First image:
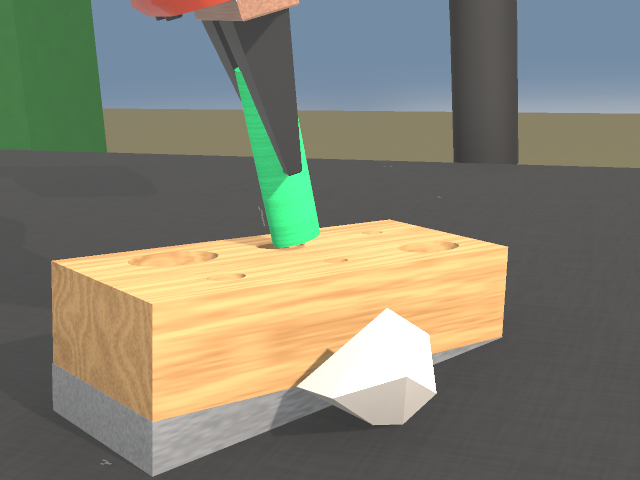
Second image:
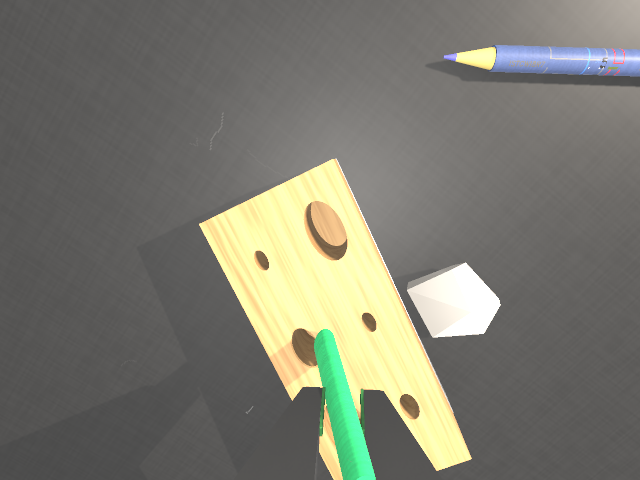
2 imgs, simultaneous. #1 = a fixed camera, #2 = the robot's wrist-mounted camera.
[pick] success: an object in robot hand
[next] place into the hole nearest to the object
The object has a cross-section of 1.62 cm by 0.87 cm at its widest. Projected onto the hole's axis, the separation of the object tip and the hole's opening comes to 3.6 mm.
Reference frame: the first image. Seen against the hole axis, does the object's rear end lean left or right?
Left
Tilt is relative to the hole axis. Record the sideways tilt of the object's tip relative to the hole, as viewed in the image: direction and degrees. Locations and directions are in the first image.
Right, 11.8°
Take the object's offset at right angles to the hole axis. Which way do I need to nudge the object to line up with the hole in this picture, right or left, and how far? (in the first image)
Left, 5 mm
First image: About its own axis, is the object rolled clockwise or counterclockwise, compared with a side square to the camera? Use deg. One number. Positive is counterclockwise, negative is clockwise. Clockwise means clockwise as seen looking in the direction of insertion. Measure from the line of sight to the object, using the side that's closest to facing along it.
+7.9
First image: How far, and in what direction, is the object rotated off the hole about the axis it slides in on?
26.1 degrees clockwise
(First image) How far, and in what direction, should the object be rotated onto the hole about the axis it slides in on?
26.1 degrees counterclockwise
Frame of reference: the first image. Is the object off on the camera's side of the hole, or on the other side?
the camera's side
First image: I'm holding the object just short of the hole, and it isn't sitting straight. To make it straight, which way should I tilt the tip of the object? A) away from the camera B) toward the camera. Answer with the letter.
B
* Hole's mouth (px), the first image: [280, 244]
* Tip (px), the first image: [296, 238]
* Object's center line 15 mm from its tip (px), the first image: [288, 198]
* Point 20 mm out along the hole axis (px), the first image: [282, 185]
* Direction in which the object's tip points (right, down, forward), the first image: [0.16, 0.87, 0.47]
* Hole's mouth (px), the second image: [306, 348]
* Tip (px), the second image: [324, 344]
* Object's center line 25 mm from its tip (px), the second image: [336, 392]
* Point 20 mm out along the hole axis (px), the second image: [300, 373]
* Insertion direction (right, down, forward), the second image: [0.08, -0.19, 0.98]
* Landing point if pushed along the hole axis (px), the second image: [325, 340]
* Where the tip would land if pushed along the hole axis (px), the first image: [296, 249]
